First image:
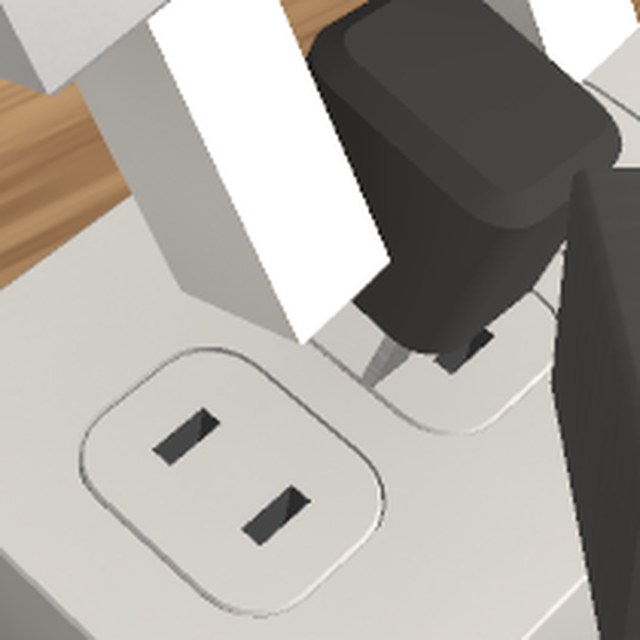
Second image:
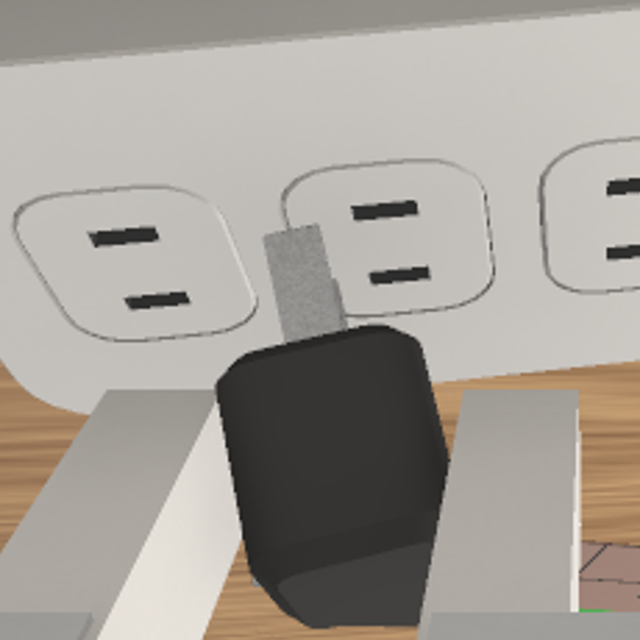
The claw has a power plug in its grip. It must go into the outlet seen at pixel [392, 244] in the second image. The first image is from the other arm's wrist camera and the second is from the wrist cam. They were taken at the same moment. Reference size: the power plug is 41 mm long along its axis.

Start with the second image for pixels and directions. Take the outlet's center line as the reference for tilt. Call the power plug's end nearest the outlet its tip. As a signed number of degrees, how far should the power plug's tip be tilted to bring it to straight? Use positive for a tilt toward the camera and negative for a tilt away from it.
-7°
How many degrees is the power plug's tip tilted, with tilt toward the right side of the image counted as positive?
-9°
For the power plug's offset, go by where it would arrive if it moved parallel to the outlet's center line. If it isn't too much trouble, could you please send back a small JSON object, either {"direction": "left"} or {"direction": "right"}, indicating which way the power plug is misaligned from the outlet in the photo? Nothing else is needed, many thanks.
{"direction": "left"}
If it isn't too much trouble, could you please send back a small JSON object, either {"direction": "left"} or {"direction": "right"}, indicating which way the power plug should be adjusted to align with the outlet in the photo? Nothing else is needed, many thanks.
{"direction": "right"}
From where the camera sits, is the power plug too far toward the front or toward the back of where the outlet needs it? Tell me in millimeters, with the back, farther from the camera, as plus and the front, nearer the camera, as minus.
-2 mm
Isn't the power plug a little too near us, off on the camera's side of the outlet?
Yes
